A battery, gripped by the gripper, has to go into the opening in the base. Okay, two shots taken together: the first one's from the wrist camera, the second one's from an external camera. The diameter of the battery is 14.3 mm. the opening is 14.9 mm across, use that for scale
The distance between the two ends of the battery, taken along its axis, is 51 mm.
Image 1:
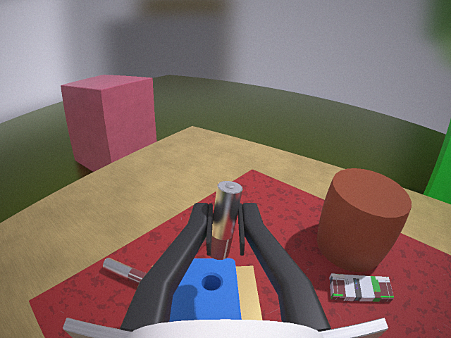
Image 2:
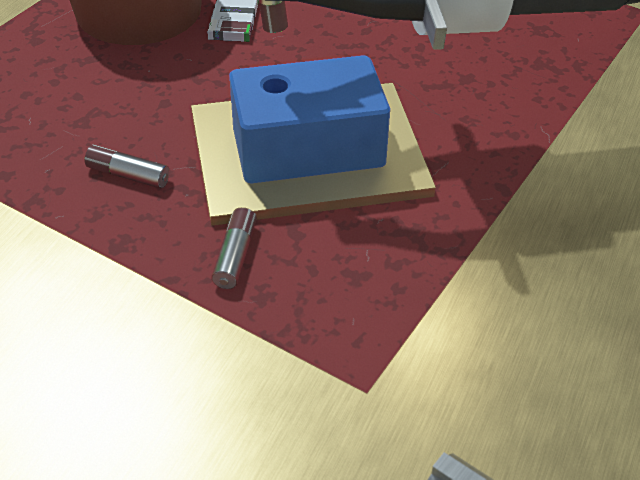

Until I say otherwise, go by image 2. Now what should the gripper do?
Swing the battery's upper end 6.2 deg right and 6.0 deg to the near side, pivoting on its tip. Shift the battery 1.0 mm left and 5.0 mm to the near side. Then push it straight in.
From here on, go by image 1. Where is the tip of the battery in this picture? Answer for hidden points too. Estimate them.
[218, 252]
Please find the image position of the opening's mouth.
[211, 281]
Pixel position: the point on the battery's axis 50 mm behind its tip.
[230, 186]
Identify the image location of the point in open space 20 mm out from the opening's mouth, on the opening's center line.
[211, 265]
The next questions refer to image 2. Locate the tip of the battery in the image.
[275, 27]
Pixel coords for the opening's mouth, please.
[275, 83]
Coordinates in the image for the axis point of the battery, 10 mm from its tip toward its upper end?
[273, 10]
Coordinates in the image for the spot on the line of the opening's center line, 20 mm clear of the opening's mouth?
[274, 55]
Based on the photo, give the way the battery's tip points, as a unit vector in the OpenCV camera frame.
[0.10, 0.76, 0.64]
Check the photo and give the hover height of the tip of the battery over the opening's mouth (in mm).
35.5 mm
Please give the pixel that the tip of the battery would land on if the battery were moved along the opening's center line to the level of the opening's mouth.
[276, 78]
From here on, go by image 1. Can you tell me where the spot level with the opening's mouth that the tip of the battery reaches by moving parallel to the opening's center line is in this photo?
[217, 283]
